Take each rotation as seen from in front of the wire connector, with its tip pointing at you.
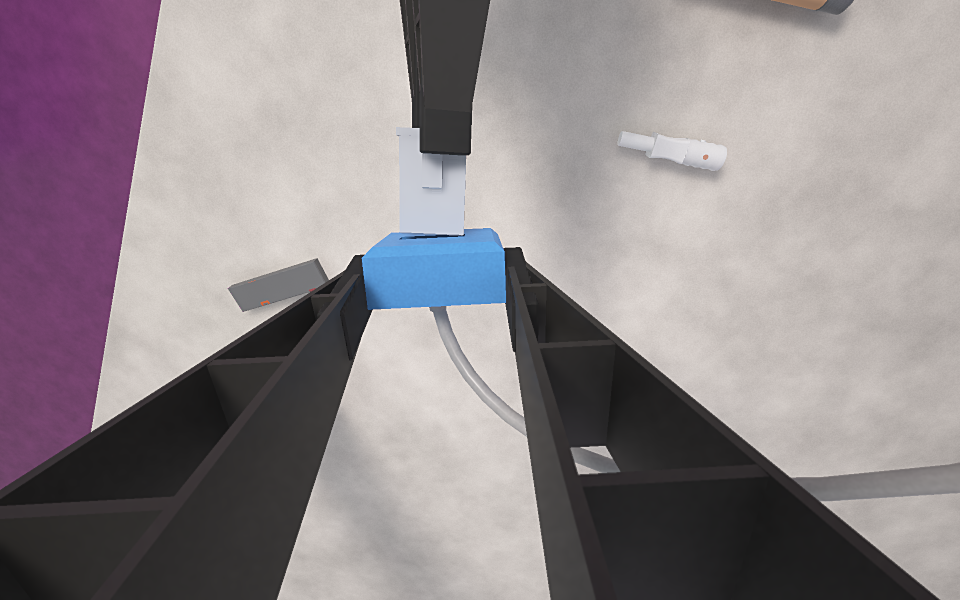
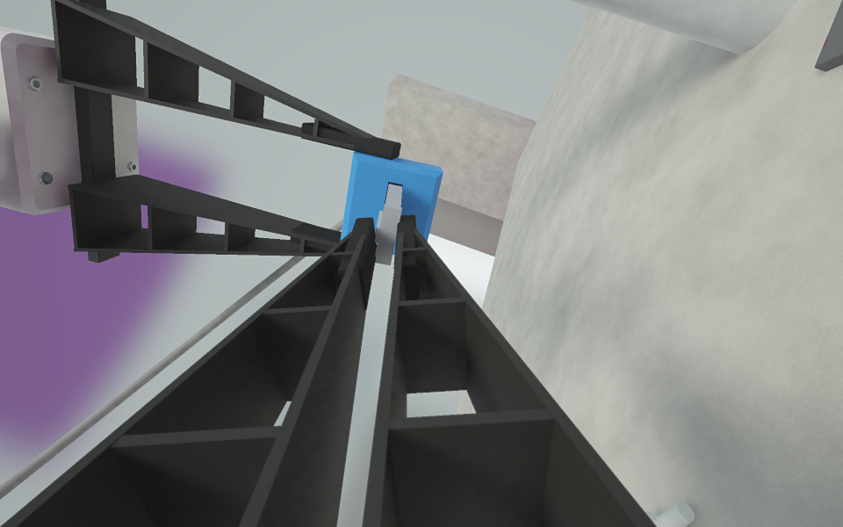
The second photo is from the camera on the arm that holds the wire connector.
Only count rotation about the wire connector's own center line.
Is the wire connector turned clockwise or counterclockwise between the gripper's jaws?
Counterclockwise
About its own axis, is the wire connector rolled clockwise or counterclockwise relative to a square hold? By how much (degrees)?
Counterclockwise, 15 degrees
